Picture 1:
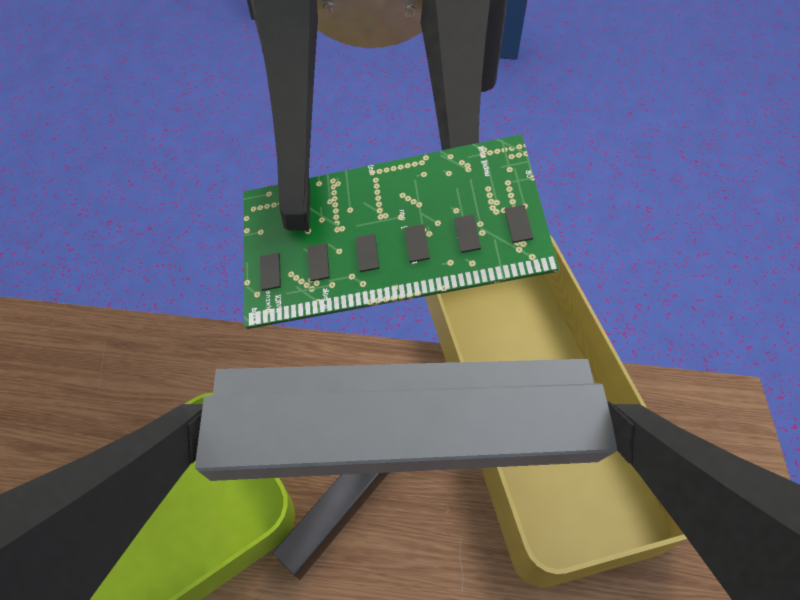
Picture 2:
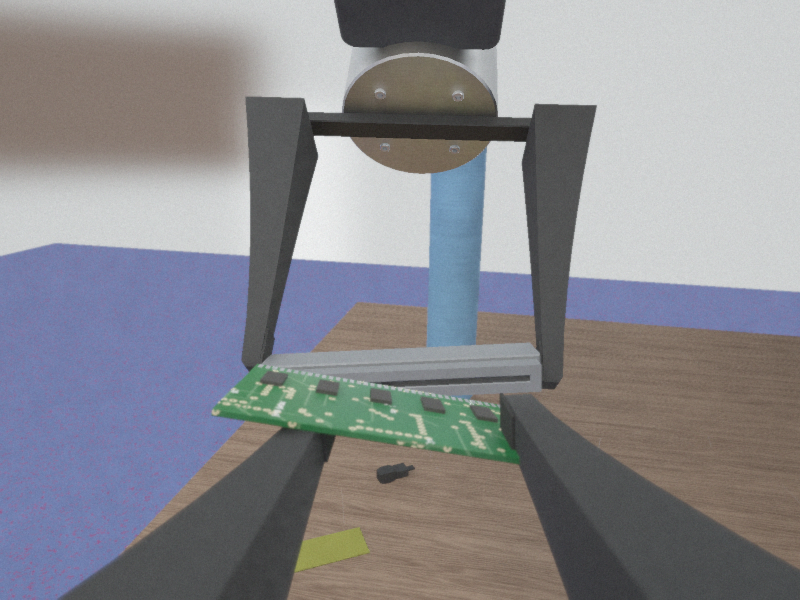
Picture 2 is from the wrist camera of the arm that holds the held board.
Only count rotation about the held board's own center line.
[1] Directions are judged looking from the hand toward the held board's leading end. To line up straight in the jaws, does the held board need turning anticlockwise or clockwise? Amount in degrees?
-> anticlockwise, 13°
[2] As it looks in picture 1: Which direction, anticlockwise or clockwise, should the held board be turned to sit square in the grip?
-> clockwise
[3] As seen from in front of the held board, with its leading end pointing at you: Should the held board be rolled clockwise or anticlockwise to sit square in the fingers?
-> clockwise
